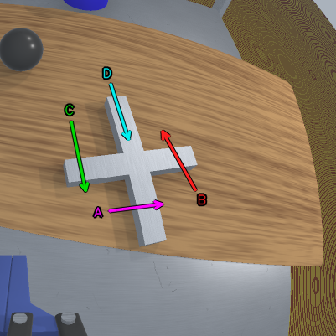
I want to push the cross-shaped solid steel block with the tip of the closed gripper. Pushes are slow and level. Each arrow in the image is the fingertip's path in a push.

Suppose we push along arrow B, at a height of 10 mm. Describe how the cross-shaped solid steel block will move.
It slides, and turns counterclockwise by about 35° (seen from above).
